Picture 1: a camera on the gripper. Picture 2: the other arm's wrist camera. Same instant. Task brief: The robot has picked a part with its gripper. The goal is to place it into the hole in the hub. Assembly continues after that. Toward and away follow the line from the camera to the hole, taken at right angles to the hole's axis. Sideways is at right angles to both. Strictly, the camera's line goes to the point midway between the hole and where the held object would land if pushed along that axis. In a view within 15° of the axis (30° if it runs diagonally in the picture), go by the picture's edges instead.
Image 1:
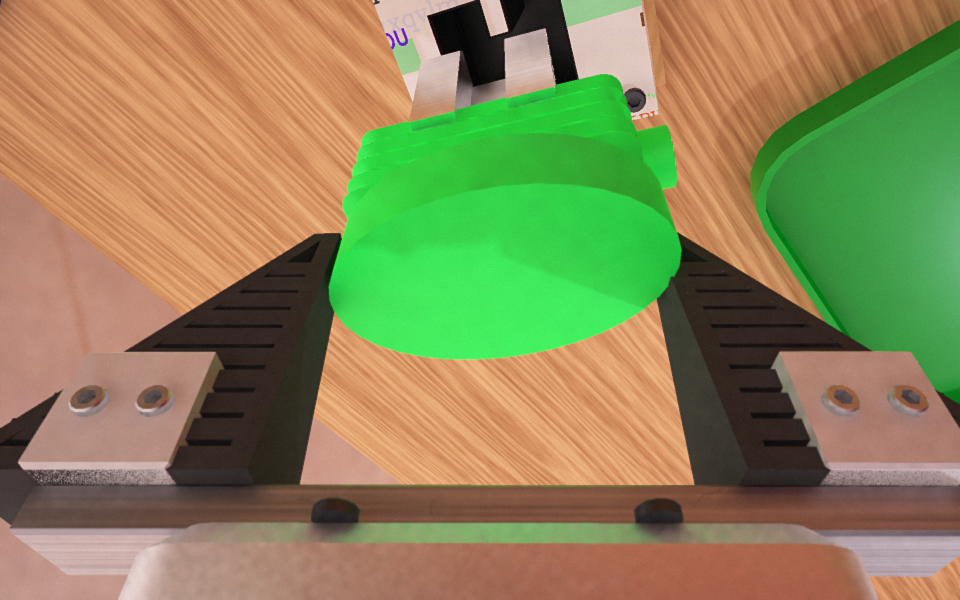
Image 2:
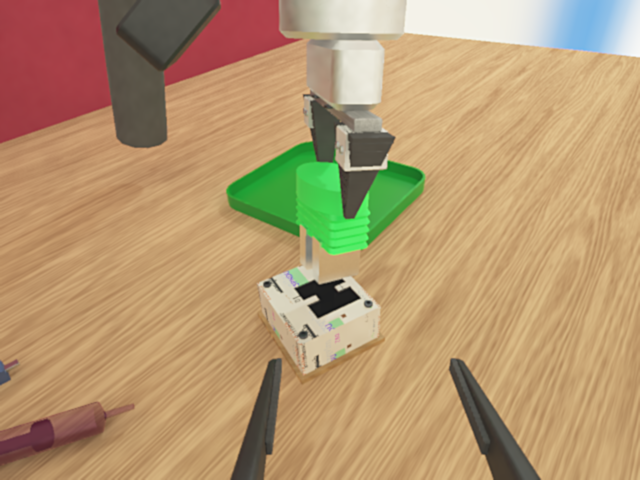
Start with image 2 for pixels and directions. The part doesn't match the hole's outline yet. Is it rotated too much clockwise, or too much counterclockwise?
It's rotated too much clockwise.

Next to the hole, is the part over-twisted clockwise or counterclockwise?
clockwise

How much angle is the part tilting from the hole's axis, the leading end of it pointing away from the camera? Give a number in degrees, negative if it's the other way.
-11

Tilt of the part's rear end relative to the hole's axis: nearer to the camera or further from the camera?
further

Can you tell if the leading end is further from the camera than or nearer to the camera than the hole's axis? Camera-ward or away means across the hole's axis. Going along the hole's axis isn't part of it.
further

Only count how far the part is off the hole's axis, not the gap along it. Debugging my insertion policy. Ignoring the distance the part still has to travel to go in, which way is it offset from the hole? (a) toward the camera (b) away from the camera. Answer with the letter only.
b

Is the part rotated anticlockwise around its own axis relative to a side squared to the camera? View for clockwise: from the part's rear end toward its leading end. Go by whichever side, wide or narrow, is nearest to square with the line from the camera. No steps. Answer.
yes

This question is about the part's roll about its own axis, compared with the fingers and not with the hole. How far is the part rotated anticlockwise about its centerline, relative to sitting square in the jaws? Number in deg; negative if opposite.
14

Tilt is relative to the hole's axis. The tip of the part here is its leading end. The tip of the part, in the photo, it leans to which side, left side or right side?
left

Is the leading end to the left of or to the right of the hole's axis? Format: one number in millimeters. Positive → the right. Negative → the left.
2.0

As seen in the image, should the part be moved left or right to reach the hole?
Left
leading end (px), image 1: [498, 100]
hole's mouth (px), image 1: [508, 63]
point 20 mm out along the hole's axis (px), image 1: [495, 91]
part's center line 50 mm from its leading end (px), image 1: [498, 233]
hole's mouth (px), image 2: [327, 293]
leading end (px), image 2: [328, 269]
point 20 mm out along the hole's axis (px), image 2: [325, 270]
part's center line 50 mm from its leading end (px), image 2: [330, 196]
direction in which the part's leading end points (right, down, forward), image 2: [-0.02, 0.90, 0.44]
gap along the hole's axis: 20.2 mm
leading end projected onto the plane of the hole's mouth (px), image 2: [329, 291]
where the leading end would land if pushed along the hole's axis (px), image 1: [510, 72]

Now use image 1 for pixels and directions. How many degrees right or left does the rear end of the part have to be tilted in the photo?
11° left.
